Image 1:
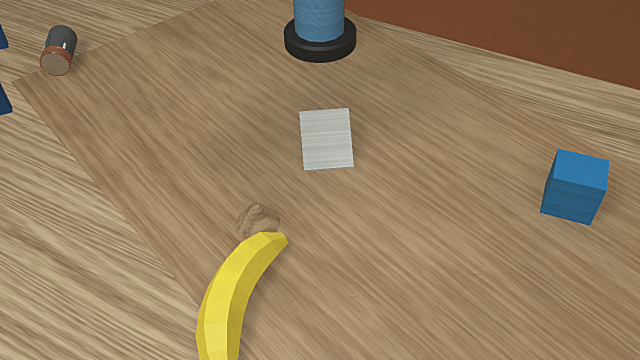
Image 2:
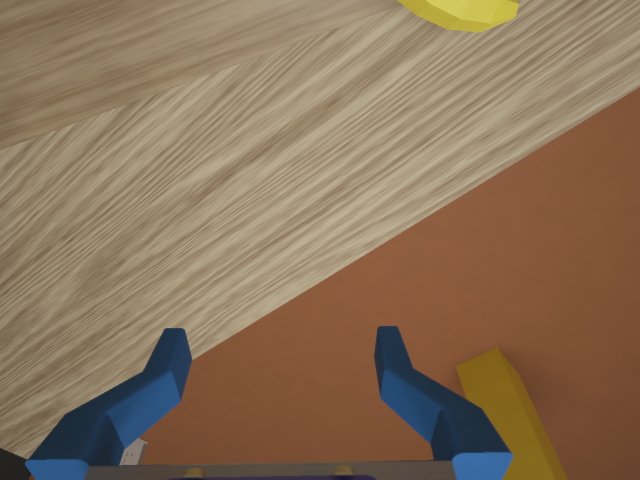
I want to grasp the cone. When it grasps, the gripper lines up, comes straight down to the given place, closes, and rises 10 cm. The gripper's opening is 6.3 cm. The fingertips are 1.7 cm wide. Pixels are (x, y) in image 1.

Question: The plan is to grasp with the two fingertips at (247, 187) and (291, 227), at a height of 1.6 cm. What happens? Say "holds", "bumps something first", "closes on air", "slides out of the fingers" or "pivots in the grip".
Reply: slides out of the fingers
